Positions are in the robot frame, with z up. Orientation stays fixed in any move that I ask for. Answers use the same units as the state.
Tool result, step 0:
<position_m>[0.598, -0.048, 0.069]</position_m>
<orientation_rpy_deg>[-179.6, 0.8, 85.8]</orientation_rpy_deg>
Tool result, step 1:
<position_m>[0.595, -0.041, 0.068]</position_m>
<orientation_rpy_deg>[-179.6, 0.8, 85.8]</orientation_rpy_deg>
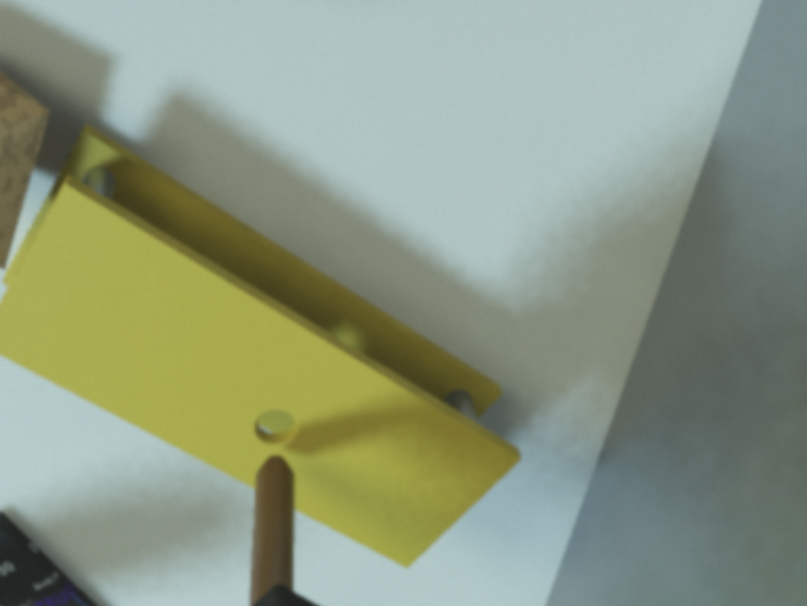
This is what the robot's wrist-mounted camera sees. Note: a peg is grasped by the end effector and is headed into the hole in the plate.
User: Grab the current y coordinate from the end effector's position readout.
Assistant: -0.041
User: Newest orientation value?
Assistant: [-179.6, 0.8, 85.8]
